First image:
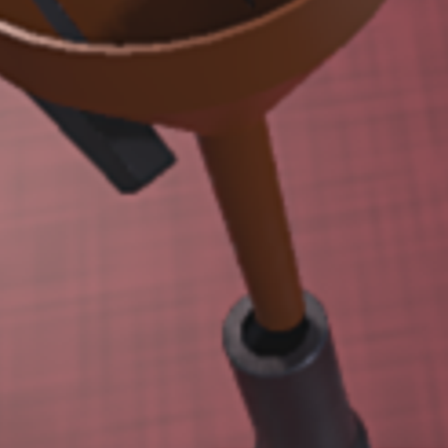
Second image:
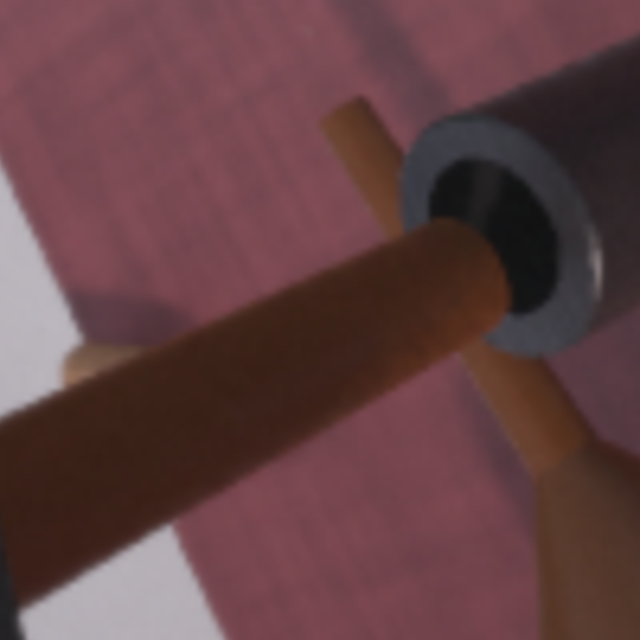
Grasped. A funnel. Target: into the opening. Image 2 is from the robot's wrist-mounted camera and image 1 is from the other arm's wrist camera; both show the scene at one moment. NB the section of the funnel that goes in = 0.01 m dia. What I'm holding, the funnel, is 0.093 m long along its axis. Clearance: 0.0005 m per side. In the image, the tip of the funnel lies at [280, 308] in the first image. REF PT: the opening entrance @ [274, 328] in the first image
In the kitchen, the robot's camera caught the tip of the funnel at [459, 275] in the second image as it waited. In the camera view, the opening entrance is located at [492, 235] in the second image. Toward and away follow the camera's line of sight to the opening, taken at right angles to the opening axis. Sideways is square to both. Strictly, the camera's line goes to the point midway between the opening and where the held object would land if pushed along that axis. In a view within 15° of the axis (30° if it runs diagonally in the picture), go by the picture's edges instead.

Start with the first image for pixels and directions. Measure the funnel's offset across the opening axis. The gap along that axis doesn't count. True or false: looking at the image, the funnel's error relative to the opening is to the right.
True
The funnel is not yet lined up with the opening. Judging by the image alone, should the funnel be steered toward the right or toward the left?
Toward the left
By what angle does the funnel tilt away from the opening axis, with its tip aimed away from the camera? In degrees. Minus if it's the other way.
0
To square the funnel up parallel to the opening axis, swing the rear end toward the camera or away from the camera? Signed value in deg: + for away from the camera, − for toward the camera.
0
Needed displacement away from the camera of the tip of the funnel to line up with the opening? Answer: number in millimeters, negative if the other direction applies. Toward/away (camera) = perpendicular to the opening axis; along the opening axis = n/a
-1.0
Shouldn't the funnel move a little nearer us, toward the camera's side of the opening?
Yes
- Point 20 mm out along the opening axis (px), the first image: [253, 258]
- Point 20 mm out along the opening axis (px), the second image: [306, 329]
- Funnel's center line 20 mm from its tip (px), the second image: [266, 377]
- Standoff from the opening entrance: 3.3 mm
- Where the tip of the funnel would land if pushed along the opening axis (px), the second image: [488, 261]
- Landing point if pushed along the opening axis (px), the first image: [283, 319]
